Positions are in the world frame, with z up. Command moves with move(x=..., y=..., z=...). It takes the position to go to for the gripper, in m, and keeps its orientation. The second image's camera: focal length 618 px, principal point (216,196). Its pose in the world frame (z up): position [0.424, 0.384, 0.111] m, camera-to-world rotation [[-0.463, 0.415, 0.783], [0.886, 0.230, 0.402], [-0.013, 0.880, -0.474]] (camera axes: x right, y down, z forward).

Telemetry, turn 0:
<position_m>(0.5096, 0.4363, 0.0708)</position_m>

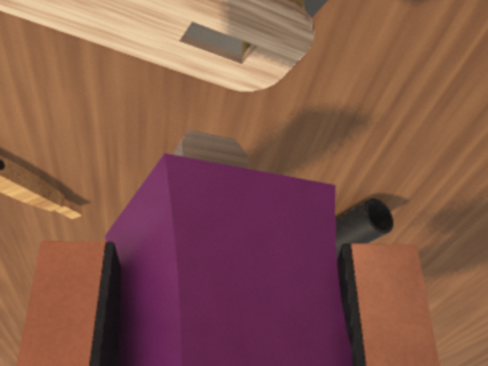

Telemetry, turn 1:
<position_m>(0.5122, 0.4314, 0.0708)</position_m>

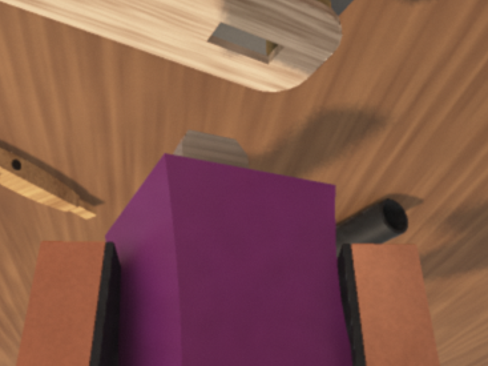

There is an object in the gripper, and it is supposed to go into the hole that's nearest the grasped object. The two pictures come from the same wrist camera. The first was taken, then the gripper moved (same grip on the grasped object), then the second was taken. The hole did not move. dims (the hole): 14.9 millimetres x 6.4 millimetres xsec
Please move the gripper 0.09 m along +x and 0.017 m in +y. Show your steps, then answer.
Now at (0.5122, 0.4314, 0.0708)
Move by (0.0900, 0.0170, 0.0000)
x: 0.5122 + 0.0900 = 0.6022
y: 0.4314 + 0.0170 = 0.4484
z: 0.0708 + 0.0000 = 0.0708
Answer: move(x=0.6022, y=0.4484, z=0.0708)
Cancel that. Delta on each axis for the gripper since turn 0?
(0.0026, -0.0049, 0.0000)
